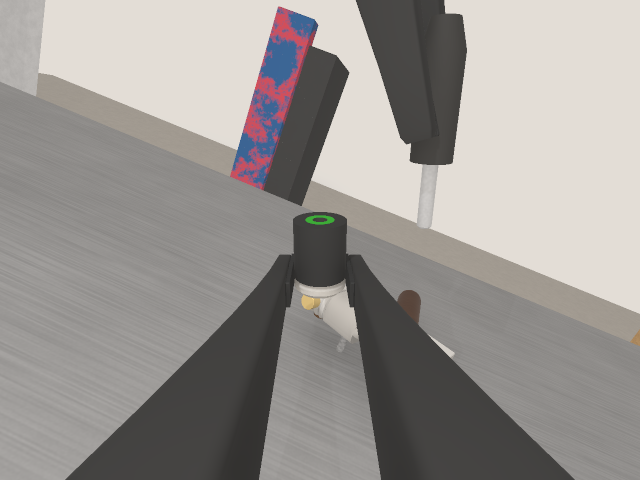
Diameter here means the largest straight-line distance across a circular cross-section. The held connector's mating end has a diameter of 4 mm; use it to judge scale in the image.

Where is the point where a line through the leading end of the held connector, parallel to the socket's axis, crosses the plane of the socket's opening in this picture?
(423, 234)
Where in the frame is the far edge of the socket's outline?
(321, 217)
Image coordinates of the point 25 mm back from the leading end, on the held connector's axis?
(433, 133)
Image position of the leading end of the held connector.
(423, 227)
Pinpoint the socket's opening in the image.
(319, 219)
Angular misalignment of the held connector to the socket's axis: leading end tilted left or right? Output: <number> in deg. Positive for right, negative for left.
0
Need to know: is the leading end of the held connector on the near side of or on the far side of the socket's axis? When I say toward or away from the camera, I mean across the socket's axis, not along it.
near side
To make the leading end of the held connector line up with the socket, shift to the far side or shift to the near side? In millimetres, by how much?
9.2 mm to the far side
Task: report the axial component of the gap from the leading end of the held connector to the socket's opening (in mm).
2.1
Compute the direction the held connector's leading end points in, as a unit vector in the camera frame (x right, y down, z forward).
[0.00, 0.93, 0.36]
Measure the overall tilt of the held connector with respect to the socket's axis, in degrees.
0
